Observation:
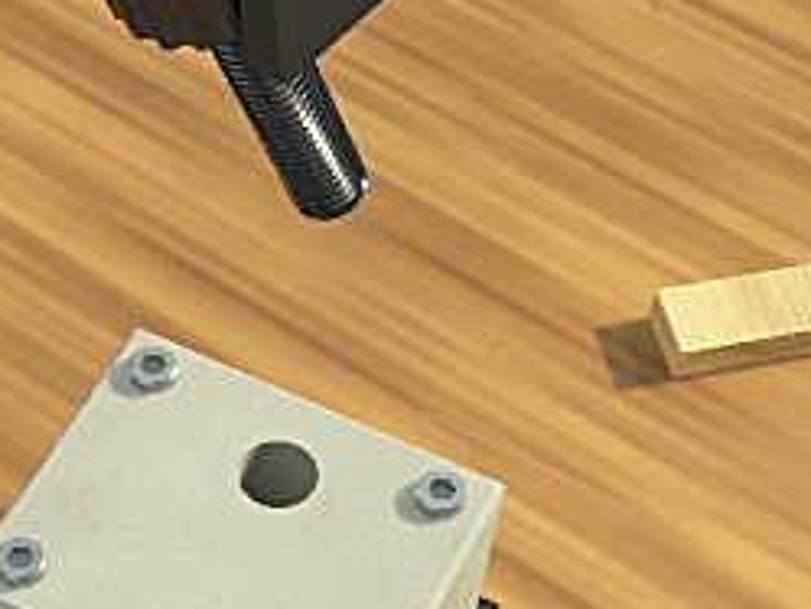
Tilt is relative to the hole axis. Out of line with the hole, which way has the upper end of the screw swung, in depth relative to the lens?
Toward the lens
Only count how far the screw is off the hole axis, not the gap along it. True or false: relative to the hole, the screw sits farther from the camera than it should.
True
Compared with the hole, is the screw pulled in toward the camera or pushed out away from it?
Pushed out
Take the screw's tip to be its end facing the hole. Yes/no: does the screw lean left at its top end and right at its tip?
yes
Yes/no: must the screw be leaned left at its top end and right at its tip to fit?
no
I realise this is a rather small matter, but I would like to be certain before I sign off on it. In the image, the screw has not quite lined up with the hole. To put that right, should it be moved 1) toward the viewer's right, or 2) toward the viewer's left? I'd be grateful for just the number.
2
